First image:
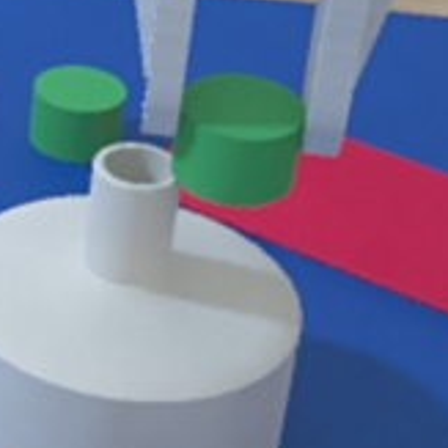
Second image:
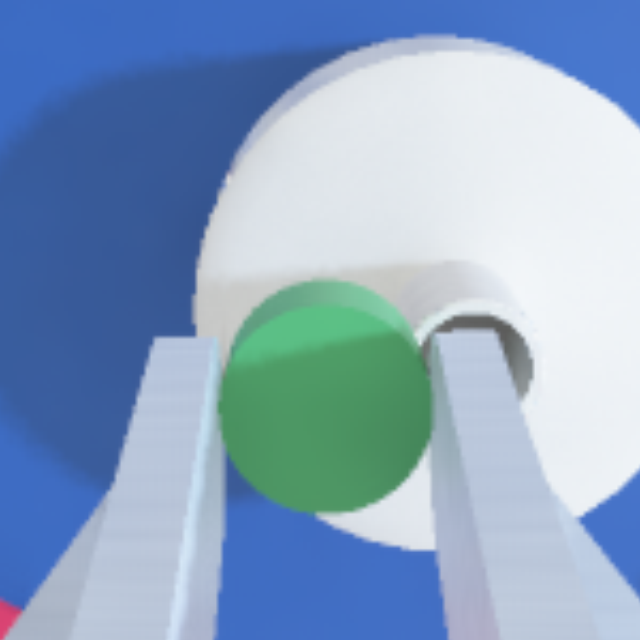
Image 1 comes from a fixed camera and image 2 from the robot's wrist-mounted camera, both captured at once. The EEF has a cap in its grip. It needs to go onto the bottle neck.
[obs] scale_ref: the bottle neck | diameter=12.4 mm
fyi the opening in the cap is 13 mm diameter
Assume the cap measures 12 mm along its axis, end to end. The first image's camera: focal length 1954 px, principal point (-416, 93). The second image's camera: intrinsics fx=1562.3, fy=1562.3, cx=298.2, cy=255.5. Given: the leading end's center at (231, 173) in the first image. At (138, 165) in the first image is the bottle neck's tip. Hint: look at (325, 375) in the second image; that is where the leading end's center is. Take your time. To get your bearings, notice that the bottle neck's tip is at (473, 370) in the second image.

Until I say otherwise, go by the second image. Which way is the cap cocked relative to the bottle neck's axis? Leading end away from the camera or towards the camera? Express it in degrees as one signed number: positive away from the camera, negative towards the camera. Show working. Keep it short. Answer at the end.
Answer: If it were straight, the cap would be seen about 16° from end-on
It's seen about 14° from end-on
Its rear end leans 16 - 14 = 2° towards the camera, so its leading end points away from the camera
Final answer: 2
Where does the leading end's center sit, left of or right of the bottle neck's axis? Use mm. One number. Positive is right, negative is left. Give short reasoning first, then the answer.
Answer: Leading end at (325, 375), bottle neck at (473, 370)
Gap along the axis ≈ 0.5 mm
Pushed straight on, it lands at (325, 374)
Its miss has a component of 146.6 px left
Scale that way ≈ 11.67 px/mm
Offset = 146.6 / 11.67 = 12.6 mm
Final answer: -12.6
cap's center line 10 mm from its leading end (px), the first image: (241, 115)
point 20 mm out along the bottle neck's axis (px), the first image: (154, 44)
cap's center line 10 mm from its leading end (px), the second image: (326, 405)
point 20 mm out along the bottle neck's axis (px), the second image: (501, 443)
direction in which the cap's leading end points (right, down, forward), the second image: [0.01, -0.16, 0.99]
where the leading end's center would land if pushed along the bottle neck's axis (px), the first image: (230, 176)
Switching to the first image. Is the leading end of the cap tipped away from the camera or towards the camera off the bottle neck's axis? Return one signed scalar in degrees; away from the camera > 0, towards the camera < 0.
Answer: 2
